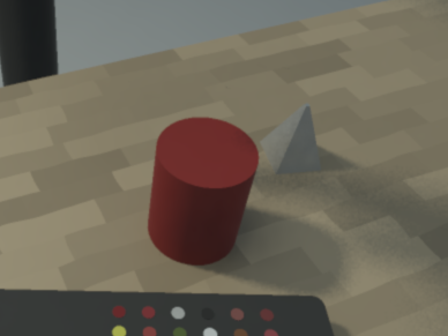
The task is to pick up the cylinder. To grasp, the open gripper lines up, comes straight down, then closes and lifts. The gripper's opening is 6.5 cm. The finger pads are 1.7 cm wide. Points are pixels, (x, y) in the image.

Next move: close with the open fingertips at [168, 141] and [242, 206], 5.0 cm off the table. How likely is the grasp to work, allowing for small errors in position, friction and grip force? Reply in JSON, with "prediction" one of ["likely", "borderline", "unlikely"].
{"prediction": "borderline"}
